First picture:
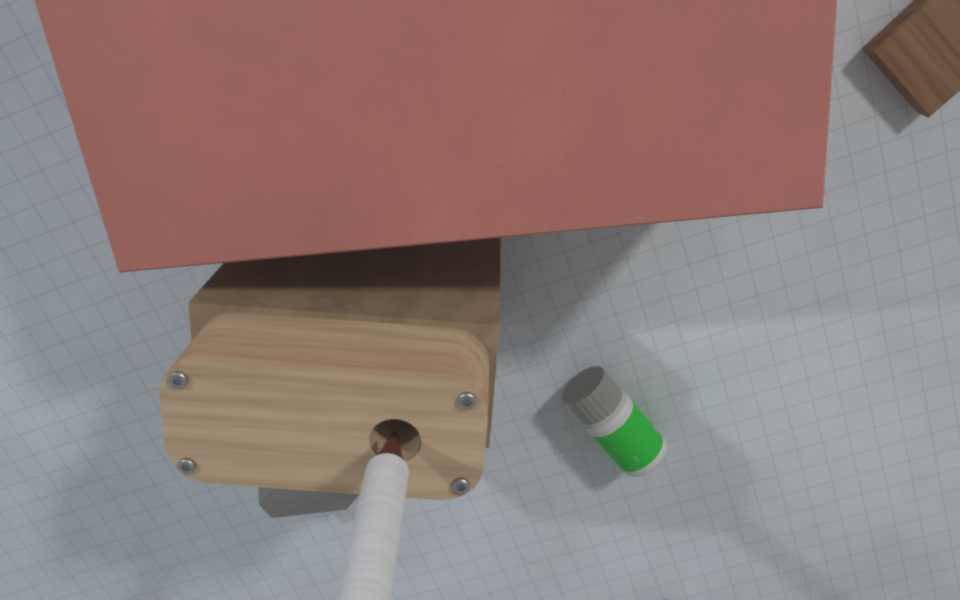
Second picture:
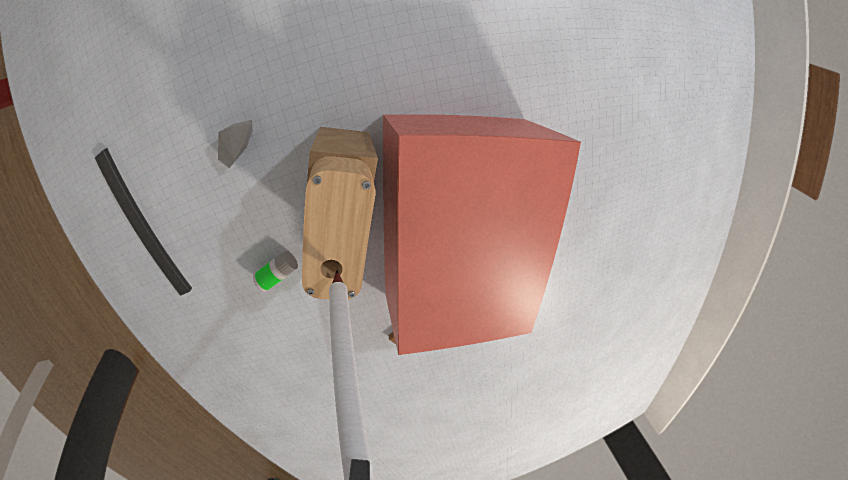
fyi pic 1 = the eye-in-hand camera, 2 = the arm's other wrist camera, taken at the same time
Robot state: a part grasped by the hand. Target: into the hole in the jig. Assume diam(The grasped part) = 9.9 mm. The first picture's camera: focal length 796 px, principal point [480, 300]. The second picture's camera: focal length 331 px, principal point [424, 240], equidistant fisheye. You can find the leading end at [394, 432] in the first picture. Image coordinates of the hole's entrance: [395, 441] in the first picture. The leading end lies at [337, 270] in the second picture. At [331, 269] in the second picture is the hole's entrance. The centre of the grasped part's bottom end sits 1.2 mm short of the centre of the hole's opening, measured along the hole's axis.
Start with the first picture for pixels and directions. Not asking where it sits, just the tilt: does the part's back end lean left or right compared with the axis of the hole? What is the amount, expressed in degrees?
1 degree right

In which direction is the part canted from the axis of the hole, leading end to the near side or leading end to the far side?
far side

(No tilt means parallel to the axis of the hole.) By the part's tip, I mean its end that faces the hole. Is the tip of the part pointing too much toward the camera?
No

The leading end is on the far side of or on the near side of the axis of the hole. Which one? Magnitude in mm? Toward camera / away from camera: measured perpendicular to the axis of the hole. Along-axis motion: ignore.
3 mm to the near side

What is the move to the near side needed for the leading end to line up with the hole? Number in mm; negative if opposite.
-3

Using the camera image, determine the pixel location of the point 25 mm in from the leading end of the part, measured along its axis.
[383, 493]

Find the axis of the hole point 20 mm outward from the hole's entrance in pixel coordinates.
[384, 490]

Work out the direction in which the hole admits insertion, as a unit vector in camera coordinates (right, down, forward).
[0.03, -0.40, 0.91]

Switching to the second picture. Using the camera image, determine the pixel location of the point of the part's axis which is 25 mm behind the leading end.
[338, 298]

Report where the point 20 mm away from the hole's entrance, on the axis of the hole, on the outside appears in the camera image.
[331, 290]

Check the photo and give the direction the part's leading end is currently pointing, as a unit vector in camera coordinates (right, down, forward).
[-0.24, -0.51, 0.83]

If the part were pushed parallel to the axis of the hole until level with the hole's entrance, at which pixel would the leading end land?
[337, 269]

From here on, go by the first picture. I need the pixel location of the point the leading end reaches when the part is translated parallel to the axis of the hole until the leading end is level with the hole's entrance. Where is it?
[395, 429]

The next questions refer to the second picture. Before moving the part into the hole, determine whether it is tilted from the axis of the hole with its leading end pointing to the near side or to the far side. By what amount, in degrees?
1 degree to the near side
